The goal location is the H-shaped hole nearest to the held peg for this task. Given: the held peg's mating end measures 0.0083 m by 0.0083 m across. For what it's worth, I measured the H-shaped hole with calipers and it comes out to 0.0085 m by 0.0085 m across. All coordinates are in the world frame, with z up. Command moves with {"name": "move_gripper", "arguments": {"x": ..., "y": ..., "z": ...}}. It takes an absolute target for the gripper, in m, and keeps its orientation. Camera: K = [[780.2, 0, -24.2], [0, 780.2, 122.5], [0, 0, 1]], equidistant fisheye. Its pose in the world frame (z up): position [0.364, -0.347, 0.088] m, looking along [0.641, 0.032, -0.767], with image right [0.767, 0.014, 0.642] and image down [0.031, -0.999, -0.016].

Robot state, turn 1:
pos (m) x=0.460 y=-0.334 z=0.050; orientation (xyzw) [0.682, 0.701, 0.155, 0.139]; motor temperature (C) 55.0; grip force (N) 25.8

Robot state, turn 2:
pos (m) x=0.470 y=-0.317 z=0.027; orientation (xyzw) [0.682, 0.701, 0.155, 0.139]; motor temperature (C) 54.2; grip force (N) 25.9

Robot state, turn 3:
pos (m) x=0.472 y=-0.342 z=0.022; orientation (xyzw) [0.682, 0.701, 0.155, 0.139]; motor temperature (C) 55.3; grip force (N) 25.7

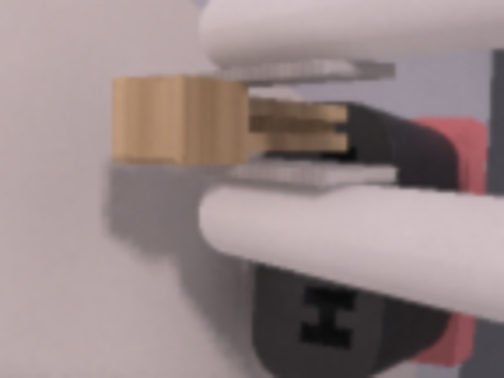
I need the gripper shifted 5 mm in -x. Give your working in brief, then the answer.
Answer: Now at x=0.472 y=-0.342 z=0.022
Move by x=-0.005 y=0.000 z=0.000
x: 0.472 - 0.005 = 0.467
y: -0.342 + 0.000 = -0.342
z: 0.022 + 0.000 = 0.022
=> {"name": "move_gripper", "arguments": {"x": 0.467, "y": -0.342, "z": 0.022}}
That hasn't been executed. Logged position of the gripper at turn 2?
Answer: x=0.470 y=-0.317 z=0.027
